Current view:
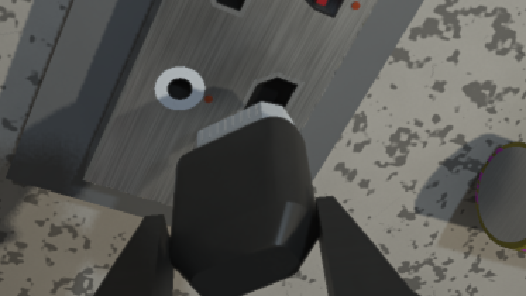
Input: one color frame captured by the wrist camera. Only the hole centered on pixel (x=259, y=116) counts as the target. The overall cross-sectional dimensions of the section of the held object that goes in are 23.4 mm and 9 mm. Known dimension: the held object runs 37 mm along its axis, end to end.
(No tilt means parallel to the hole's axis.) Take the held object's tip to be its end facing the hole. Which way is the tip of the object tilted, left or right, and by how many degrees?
Right, 4.2 degrees
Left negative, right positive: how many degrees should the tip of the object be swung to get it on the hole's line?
-4.2°
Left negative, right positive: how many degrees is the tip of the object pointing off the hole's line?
4.2°
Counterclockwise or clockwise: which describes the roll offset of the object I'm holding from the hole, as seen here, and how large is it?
Clockwise, 34.7°.
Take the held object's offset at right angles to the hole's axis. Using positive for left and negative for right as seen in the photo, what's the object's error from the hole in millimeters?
+5.4 mm
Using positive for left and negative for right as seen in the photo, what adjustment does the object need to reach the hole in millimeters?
-5.4 mm
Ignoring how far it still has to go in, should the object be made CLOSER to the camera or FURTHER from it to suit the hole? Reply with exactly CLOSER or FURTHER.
FURTHER
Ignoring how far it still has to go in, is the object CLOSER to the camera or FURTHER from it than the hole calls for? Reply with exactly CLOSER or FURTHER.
CLOSER
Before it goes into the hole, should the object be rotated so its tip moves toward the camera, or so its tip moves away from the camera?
It should be rotated so its tip moves away from the camera.
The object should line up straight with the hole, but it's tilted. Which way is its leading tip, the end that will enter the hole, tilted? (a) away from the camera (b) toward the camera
b
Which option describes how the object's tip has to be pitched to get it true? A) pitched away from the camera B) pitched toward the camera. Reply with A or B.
A
